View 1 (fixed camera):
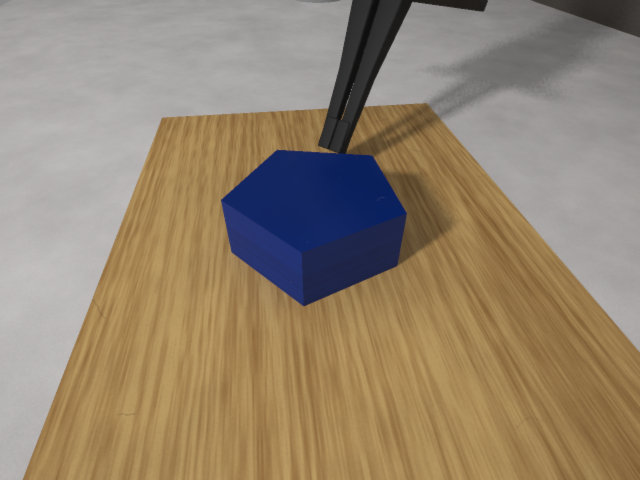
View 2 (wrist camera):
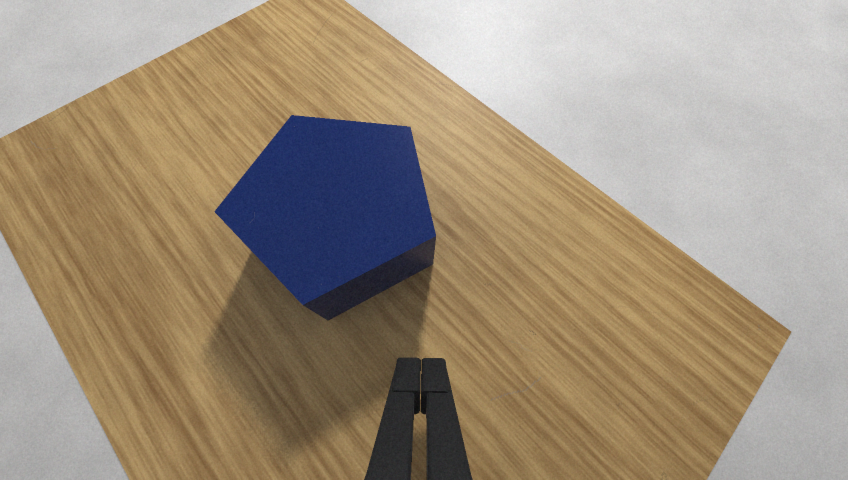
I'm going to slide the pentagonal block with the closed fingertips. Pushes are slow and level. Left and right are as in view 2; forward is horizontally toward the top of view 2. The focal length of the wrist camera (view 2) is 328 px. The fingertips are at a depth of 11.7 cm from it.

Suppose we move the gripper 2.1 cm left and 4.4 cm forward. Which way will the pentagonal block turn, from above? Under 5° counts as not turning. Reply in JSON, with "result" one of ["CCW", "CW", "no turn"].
{"result": "no turn"}

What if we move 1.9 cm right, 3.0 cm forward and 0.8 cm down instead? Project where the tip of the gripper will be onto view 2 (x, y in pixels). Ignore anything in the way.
(467, 290)

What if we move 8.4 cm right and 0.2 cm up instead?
(656, 368)

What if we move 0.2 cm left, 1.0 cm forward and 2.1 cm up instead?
(413, 330)

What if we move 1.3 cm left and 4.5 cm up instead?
(366, 363)

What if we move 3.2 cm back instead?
(420, 476)
